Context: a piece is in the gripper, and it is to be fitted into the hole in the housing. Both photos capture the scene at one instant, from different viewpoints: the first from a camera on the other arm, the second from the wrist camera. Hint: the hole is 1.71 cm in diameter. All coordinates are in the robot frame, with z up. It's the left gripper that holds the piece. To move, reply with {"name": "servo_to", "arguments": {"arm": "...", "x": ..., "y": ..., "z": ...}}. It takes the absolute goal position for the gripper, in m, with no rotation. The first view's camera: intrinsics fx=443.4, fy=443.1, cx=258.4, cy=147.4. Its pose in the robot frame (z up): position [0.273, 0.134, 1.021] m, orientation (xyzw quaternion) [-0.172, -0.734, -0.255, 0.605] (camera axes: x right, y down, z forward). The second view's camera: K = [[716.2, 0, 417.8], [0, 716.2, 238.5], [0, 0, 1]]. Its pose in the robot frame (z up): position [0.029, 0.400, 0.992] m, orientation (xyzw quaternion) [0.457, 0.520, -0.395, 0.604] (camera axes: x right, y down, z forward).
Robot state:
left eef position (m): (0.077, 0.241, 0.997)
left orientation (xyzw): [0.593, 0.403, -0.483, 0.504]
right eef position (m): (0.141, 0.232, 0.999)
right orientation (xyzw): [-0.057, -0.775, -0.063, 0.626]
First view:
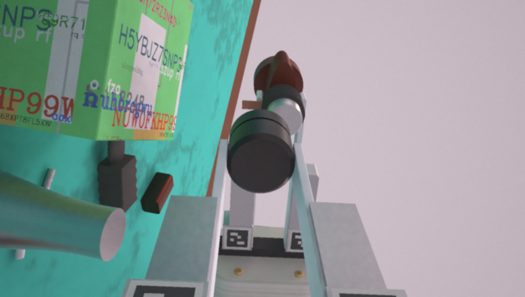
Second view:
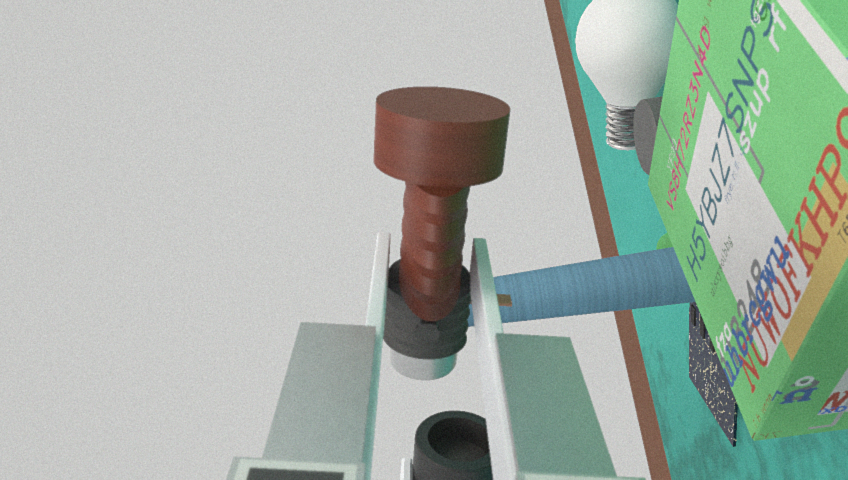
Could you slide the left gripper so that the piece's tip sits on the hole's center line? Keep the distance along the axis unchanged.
{"name": "servo_to", "arguments": {"arm": "left", "x": 0.079, "y": 0.237, "z": 0.986}}

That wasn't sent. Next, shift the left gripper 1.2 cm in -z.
{"name": "servo_to", "arguments": {"arm": "left", "x": 0.077, "y": 0.241, "z": 0.985}}
